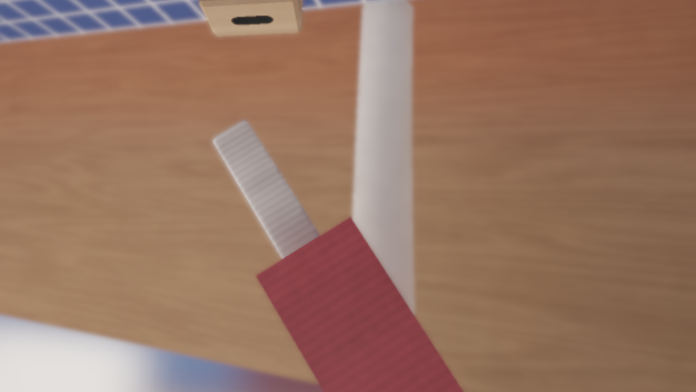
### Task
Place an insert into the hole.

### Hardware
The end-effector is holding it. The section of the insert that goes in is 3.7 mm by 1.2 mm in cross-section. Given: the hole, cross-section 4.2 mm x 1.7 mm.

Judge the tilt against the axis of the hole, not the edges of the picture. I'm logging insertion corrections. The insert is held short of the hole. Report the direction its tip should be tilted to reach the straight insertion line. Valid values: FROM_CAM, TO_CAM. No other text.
TO_CAM
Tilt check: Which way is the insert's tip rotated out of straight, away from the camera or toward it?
The tip is rotated 9° away from the camera.
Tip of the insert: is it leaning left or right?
Left.
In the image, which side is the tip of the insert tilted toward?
Left
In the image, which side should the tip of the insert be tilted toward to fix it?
Right
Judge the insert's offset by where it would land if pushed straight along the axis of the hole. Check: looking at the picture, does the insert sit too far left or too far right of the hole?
Too far left
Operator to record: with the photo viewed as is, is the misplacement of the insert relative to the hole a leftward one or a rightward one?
Leftward
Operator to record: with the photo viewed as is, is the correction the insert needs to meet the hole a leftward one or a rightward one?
Rightward
